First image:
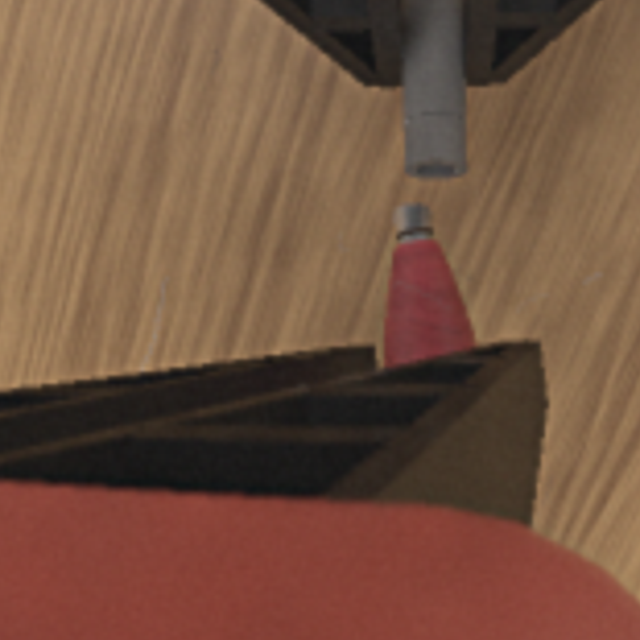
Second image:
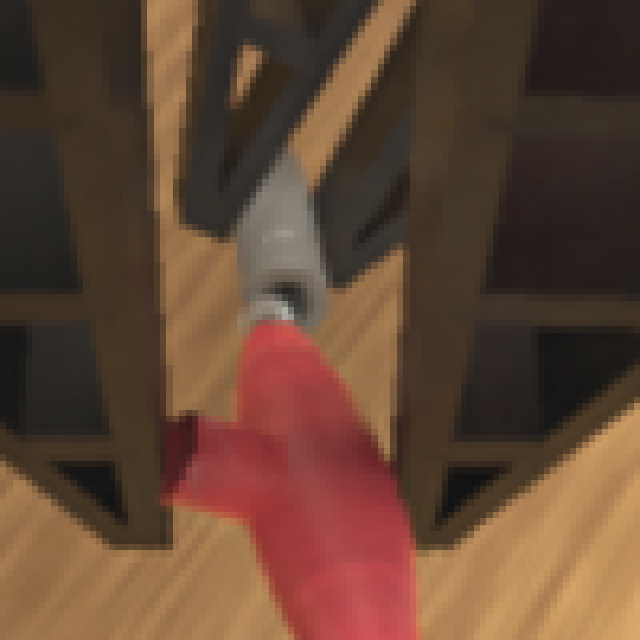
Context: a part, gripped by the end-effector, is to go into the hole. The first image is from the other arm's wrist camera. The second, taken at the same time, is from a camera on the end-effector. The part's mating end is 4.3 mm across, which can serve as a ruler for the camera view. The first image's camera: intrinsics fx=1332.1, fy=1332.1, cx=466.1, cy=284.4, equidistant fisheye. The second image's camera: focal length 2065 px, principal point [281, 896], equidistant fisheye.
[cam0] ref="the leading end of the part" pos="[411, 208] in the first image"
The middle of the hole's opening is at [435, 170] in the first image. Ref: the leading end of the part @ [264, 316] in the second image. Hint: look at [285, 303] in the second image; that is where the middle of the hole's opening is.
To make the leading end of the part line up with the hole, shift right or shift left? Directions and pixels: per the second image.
Right

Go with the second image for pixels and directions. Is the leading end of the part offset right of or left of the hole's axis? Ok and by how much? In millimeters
2 mm left

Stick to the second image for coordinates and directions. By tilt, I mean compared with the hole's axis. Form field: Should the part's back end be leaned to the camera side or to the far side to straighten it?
The back end should be leaned 4° to the camera side.

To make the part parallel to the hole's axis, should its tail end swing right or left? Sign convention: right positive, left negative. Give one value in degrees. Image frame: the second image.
-5

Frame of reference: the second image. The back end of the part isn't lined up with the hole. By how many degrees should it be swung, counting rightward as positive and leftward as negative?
-5°

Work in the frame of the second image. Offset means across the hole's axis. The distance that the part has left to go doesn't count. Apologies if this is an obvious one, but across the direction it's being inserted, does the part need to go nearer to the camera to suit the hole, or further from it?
further

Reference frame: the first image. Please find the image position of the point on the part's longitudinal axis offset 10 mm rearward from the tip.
[422, 292]

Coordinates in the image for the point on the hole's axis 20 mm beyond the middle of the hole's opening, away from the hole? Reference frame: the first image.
[439, 337]

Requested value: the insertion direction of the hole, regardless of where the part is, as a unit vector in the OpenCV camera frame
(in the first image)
[-0.02, -0.97, 0.24]

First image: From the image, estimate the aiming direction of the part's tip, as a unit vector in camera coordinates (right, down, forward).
[-0.14, -0.96, 0.23]

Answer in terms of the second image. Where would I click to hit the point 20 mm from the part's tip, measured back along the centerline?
[309, 463]

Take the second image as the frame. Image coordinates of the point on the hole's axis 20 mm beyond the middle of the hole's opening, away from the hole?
[307, 436]

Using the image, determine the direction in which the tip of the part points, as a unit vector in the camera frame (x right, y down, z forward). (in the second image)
[-0.18, -0.77, 0.61]

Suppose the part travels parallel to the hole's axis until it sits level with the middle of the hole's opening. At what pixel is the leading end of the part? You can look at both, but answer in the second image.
[259, 286]

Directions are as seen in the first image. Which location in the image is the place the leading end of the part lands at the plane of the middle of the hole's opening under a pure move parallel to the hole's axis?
[411, 169]

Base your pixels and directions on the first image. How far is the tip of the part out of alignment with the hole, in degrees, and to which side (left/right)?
7 degrees, left

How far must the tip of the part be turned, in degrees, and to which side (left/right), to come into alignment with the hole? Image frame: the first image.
7 degrees, right
